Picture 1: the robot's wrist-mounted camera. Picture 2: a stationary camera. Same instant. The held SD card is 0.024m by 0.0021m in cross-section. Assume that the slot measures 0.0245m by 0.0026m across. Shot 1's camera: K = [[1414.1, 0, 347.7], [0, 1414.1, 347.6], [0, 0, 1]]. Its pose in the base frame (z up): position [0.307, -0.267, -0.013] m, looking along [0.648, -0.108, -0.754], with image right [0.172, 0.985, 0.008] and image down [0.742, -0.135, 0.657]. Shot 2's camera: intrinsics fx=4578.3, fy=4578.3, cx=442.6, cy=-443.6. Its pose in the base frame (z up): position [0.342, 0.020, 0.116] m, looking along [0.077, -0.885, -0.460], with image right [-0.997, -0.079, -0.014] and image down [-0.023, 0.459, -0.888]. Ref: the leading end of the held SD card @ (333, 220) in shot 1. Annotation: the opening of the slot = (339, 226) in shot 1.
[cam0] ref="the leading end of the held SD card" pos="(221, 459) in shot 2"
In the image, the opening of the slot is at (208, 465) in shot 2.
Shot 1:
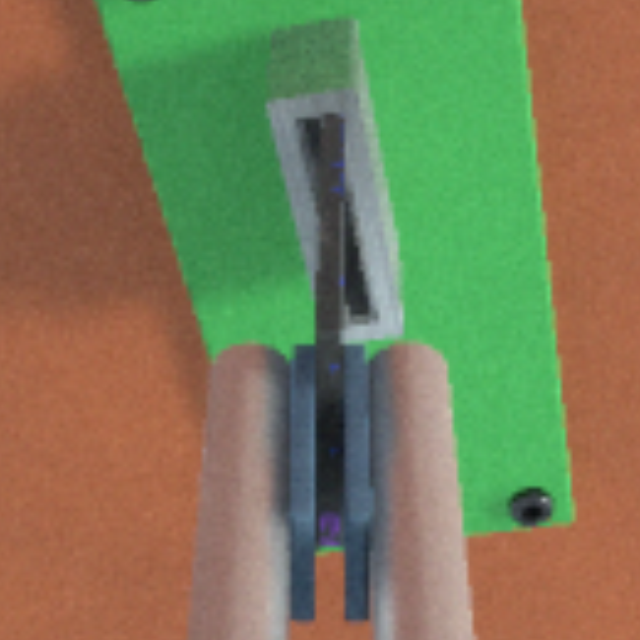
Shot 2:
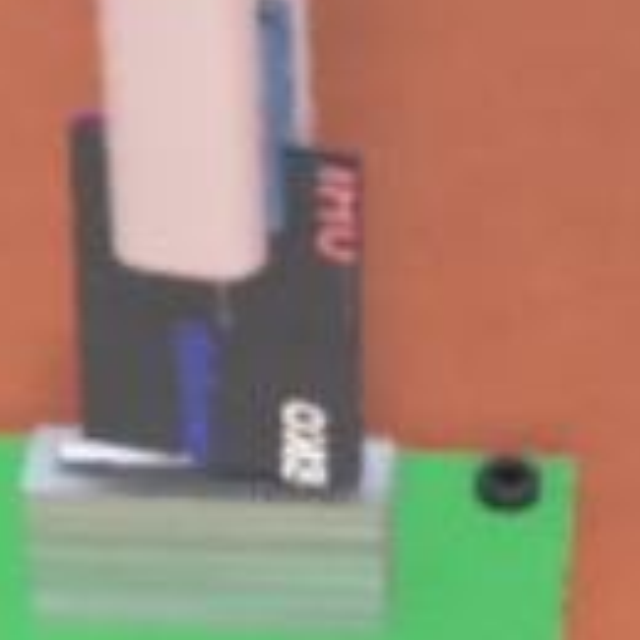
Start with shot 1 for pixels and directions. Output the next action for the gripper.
Turn the held SD card 10.2° counterclockwise, as seen from its back end. Move the held SD card 0.6 mm right and 1.0 mm farther from the camera. Then guide it straight in.
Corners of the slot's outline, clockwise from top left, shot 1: (303, 124), (330, 120), (372, 318), (348, 321)
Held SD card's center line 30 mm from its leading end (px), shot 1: (328, 431)
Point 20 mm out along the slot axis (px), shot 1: (340, 360)
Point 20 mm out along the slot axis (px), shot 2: (198, 269)
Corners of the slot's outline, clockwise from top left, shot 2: (65, 450), (355, 461), (352, 481), (60, 469)
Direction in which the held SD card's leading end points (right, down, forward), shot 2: [0.00, 0.89, 0.45]
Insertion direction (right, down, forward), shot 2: [0.01, 0.89, 0.46]
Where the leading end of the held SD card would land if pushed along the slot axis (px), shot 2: (221, 462)
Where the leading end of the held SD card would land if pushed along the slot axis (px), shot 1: (333, 218)
